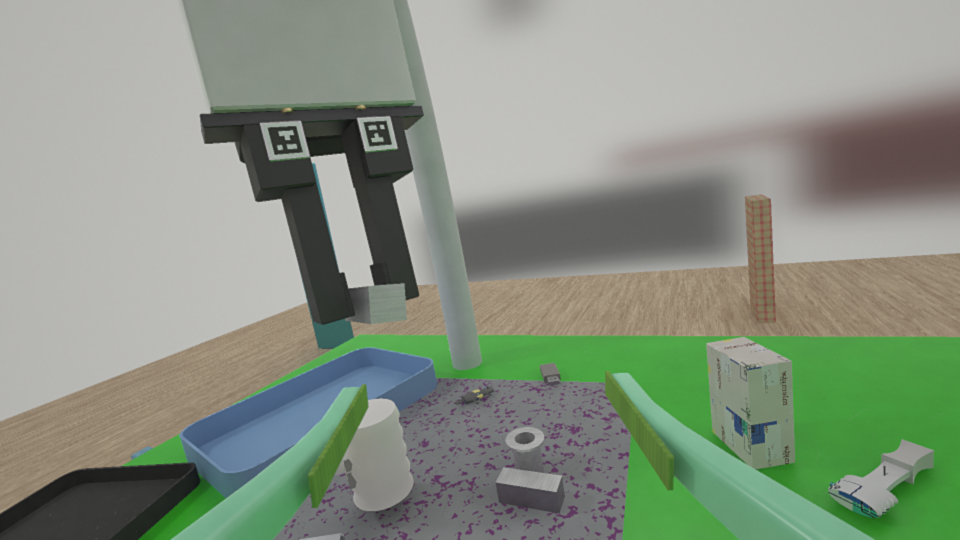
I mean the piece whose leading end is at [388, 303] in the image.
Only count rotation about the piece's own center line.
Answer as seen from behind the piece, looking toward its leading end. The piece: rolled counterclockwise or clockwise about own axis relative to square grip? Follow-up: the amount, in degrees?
11 deg counterclockwise
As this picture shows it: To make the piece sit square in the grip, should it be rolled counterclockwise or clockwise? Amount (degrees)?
11 deg counterclockwise
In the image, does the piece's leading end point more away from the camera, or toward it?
toward
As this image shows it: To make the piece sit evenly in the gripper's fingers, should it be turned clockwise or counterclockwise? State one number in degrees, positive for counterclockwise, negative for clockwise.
11
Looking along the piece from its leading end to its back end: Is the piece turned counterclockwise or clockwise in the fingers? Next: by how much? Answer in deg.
11 deg clockwise
